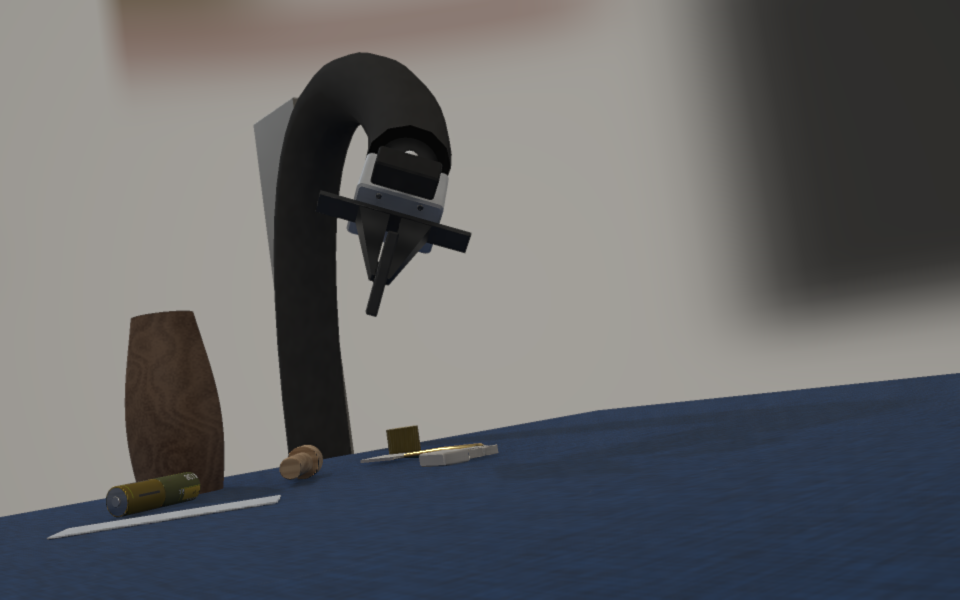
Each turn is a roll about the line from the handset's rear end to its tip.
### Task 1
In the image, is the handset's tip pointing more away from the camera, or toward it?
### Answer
toward
